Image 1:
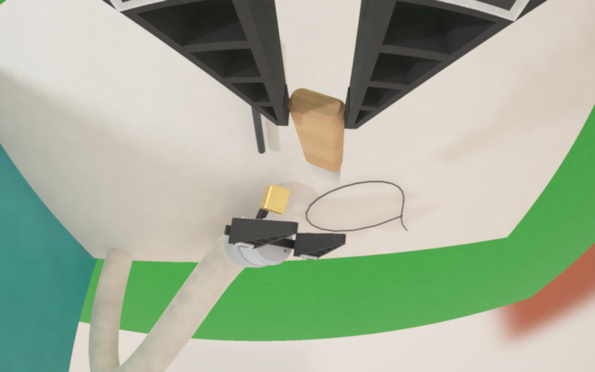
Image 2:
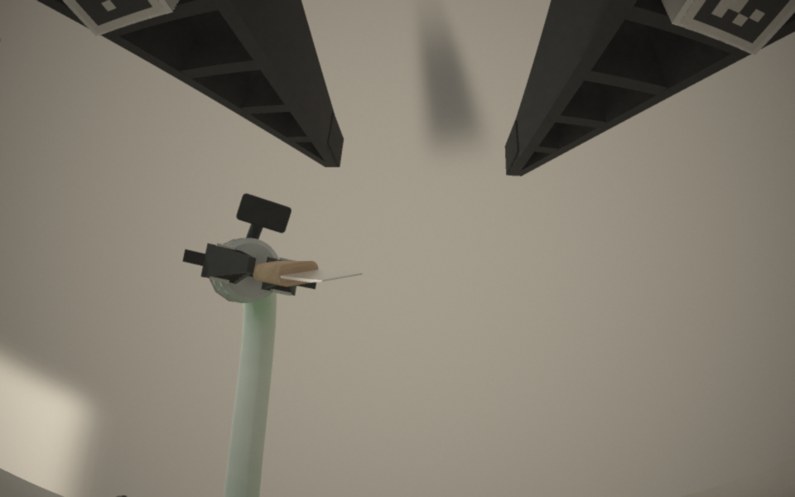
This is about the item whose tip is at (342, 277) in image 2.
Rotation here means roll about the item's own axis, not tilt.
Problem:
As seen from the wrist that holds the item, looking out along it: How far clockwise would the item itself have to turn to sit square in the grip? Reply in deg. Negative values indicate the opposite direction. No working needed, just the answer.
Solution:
-20
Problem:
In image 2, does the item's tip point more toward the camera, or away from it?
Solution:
Toward
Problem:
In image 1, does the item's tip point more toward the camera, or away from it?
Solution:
Away
